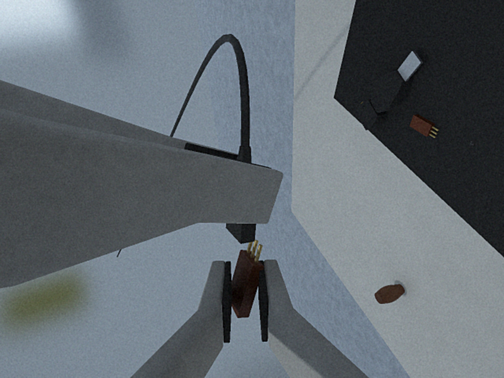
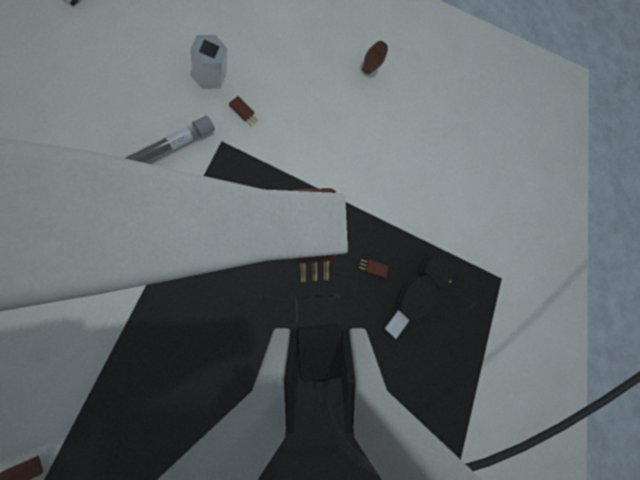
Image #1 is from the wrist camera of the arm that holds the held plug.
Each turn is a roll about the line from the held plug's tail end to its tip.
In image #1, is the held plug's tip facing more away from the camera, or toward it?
toward
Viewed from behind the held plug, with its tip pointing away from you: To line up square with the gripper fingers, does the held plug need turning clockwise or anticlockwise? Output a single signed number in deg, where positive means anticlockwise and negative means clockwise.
22
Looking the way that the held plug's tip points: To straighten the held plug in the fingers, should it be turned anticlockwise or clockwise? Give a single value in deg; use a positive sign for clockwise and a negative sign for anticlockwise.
-22
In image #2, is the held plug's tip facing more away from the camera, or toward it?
away
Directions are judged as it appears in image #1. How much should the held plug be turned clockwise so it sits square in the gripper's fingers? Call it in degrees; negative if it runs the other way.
22
